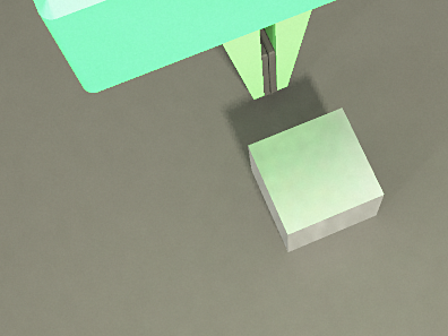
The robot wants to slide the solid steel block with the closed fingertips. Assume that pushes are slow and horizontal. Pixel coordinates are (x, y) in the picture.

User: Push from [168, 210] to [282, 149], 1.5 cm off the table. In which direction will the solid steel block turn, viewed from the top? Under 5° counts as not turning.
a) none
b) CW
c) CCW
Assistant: b
